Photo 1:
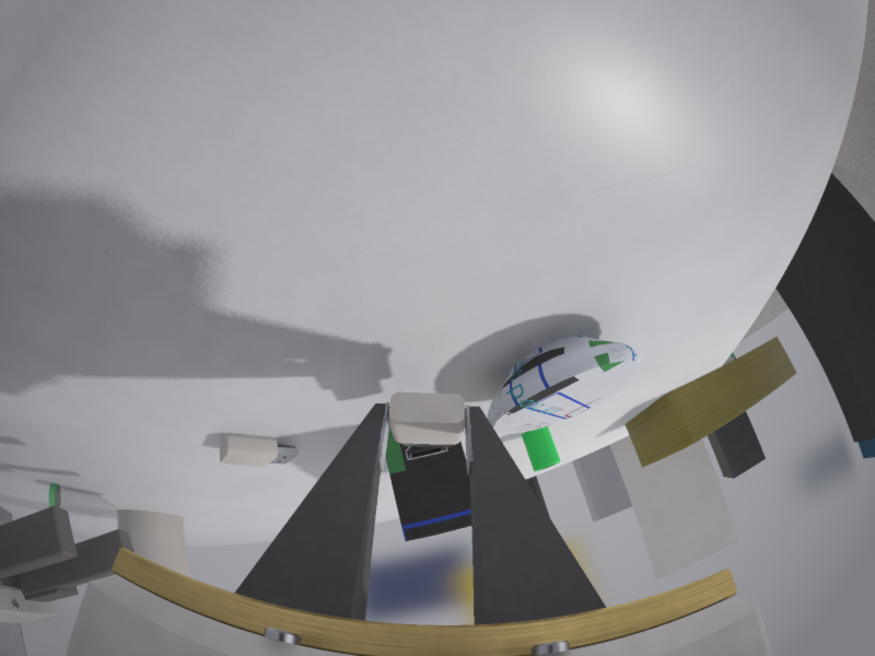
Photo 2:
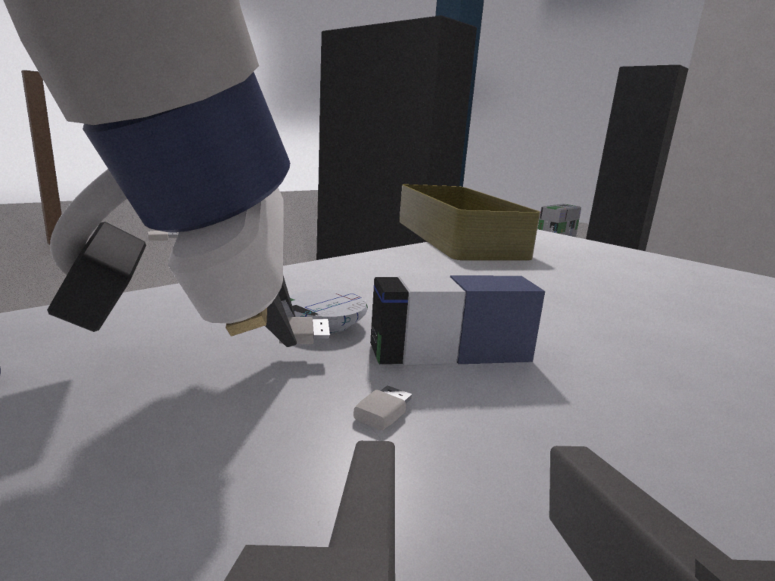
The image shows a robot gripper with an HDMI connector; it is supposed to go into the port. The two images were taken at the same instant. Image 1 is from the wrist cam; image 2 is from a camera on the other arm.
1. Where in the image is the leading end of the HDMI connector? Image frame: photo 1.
(428, 439)
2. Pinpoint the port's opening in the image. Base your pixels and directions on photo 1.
(426, 448)
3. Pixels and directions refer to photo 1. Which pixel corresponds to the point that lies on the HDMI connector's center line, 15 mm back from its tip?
(427, 424)
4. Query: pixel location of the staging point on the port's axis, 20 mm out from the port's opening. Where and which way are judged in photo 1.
(425, 434)
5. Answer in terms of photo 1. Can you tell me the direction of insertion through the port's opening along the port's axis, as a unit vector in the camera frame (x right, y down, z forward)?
[-0.02, 0.54, 0.84]
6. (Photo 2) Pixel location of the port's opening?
(374, 335)
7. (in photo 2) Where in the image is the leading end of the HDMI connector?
(328, 329)
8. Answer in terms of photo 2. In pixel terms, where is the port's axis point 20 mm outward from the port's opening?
(340, 335)
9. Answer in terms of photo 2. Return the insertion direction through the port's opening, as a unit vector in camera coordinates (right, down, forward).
[0.98, 0.00, 0.21]
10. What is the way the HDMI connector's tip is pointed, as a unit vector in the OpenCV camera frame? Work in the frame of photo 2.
[0.98, 0.00, 0.21]
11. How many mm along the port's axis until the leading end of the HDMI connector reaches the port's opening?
26.9 mm
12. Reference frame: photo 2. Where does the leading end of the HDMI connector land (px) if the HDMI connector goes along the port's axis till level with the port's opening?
(375, 329)
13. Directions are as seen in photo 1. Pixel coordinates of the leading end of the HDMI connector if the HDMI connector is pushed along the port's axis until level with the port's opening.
(428, 458)
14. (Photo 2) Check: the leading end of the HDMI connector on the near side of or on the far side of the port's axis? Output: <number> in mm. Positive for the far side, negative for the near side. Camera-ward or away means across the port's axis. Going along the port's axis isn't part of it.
-1.4
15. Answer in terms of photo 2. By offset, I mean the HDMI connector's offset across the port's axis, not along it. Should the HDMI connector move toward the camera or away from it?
away
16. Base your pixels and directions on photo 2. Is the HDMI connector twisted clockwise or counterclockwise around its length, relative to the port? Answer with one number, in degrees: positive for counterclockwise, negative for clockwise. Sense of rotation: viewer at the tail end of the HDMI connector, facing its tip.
-15
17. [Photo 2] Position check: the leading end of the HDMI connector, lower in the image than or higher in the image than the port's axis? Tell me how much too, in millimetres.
3.5 mm higher
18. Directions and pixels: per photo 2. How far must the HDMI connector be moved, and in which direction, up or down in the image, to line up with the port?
3.5 mm down
